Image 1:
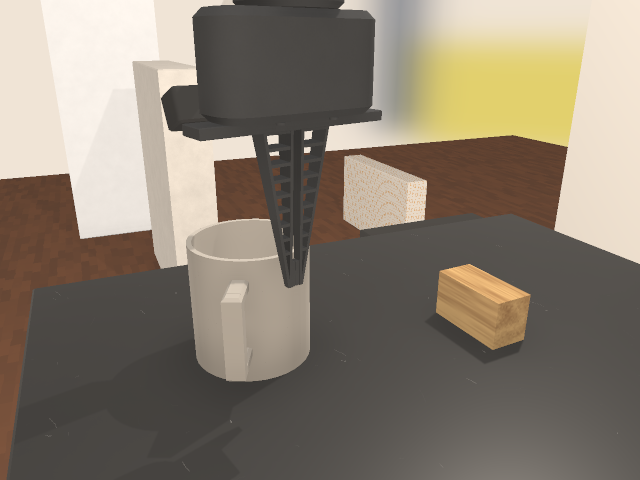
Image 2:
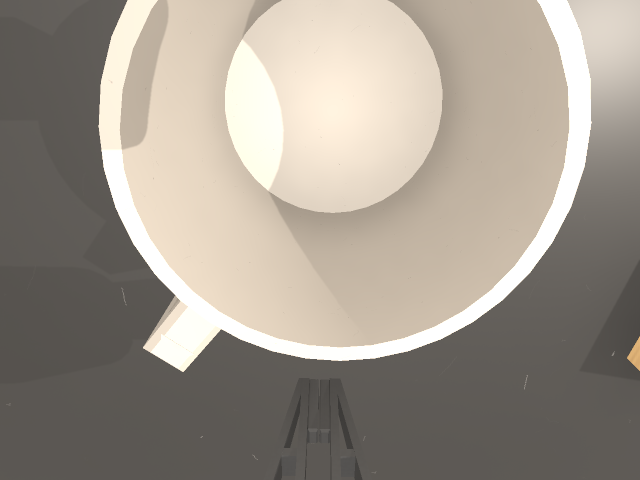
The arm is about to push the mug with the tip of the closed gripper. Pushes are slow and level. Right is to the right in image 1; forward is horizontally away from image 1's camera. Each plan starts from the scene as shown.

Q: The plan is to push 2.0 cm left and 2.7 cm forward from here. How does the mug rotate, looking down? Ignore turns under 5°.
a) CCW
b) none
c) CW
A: b

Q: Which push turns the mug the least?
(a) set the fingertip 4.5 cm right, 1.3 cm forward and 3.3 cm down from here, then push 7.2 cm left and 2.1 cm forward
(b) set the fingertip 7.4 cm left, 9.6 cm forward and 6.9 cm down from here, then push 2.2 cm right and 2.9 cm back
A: (b)

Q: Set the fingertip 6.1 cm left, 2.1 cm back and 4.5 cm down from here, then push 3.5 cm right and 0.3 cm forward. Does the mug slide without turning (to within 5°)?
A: No.

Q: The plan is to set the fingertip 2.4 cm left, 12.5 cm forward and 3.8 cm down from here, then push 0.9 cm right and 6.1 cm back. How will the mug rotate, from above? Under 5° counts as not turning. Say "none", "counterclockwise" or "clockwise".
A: clockwise

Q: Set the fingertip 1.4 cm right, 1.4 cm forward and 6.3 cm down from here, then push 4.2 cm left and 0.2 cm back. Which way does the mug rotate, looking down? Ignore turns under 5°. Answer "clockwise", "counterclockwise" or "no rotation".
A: clockwise

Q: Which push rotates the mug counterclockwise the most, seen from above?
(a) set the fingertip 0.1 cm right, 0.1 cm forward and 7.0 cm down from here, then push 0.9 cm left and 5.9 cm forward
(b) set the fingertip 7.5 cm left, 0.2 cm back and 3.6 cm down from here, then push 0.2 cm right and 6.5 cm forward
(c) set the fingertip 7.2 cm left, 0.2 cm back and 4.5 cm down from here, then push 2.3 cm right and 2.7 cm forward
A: (a)

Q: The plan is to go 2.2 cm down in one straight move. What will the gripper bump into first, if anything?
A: Nothing

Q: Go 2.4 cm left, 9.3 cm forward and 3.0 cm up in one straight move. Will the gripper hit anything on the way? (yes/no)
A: yes
